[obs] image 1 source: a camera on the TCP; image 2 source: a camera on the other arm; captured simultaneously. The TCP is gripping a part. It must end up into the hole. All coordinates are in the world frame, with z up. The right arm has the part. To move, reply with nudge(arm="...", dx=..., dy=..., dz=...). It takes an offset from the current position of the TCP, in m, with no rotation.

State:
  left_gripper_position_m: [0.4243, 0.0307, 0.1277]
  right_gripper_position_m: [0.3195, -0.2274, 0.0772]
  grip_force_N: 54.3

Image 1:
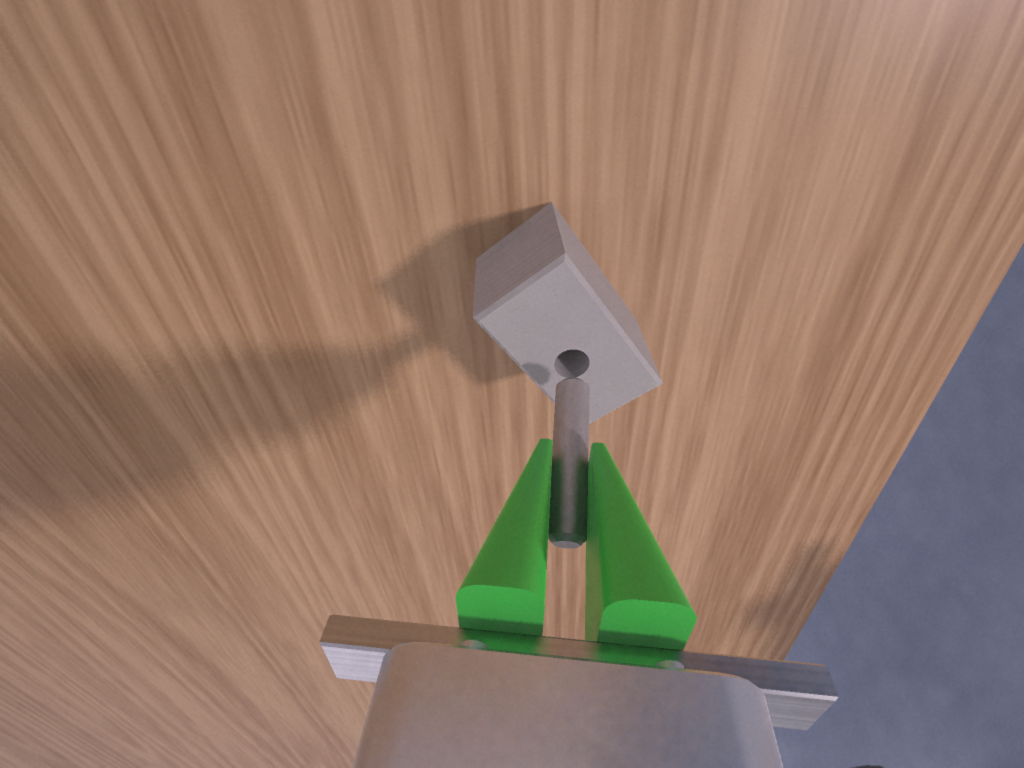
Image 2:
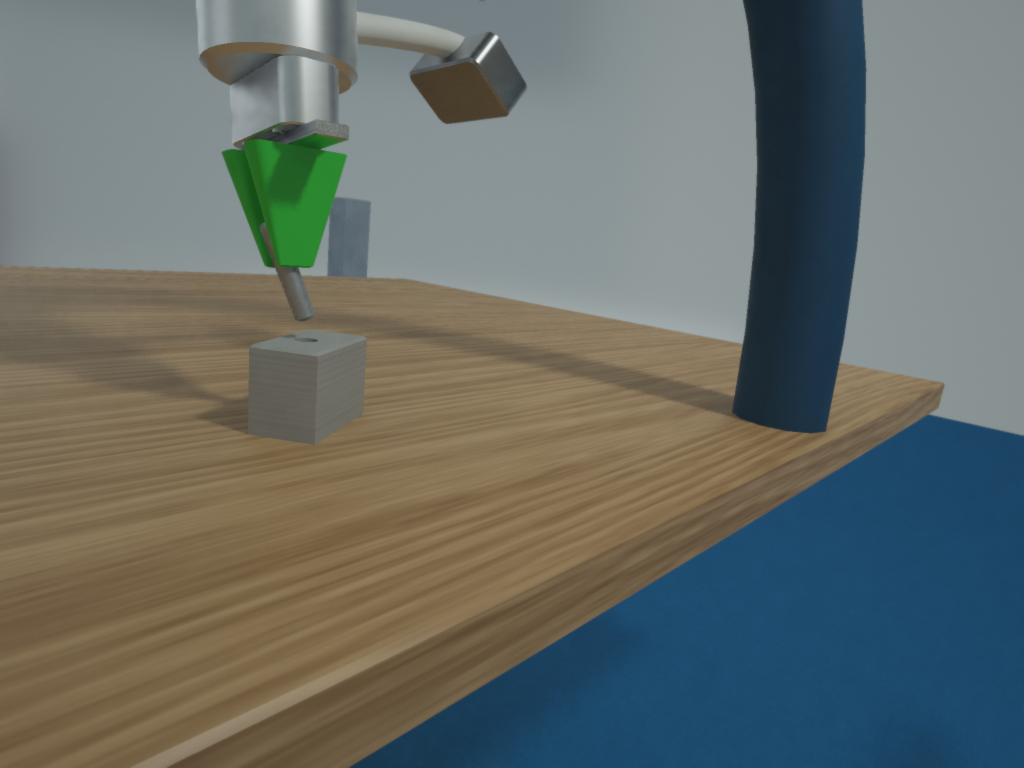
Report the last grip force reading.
54.3 N
